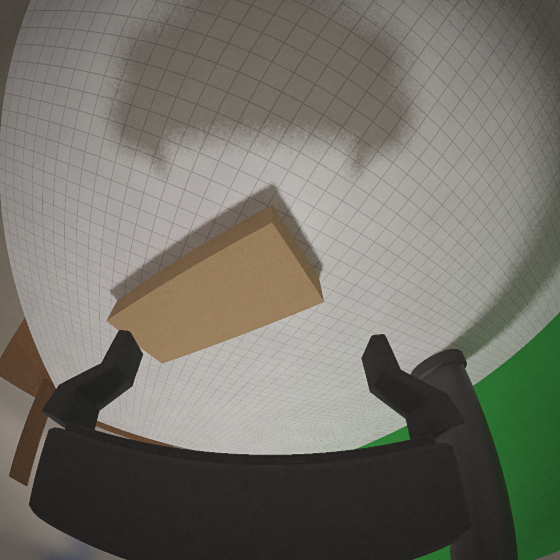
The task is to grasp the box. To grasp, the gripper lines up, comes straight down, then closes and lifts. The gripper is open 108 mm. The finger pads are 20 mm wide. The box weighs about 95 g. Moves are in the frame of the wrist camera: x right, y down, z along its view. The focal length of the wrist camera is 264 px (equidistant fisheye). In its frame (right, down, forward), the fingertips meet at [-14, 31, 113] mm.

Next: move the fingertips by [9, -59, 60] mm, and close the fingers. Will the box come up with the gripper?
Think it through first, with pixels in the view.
Open fingertips: [193, 238] and [351, 239]
Their height above the table: 15 mm
Way in: clear.
The fingers overlap it by 12 mm from their tips.
They meet a corner or a slope.
That's too steep for friction to hold.
Answer: No.
